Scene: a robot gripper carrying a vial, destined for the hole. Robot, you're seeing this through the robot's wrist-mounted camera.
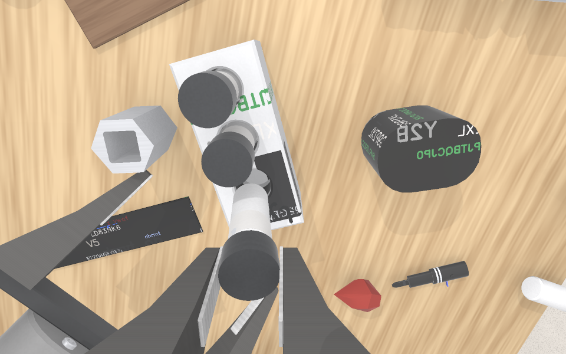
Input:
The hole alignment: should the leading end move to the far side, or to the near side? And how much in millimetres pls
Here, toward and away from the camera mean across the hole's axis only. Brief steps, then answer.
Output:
Leading end at (250, 198), hole at (252, 187)
Gap along the axis ≈ 7.2 mm
Pushed straight in, it lands at (252, 190)
Its miss has a component of 3.8 px to the far side
Scale that way ≈ 2.21 px/mm
Offset = 3.8 / 2.21 = 1.7 mm
So: 1.7 mm to the near side
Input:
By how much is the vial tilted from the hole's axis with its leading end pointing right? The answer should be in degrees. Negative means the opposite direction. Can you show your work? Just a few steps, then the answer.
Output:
Leading end at (250, 198)
30 mm back along its center line: (250, 238)
If it were straight, that would be at (242, 238)
The difference has a component of 7.7 px right
At about 3.2 px/mm, that's 7.7 / 3.2 = 2.4 mm
Its back end leans asin(2.4 / 30) = 5° that way, so its leading end points left
So: -5
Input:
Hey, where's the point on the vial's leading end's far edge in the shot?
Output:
(247, 211)
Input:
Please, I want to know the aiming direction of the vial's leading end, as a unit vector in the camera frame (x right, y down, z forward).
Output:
[-0.08, -0.36, 0.93]
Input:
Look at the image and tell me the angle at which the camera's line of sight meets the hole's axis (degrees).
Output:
23
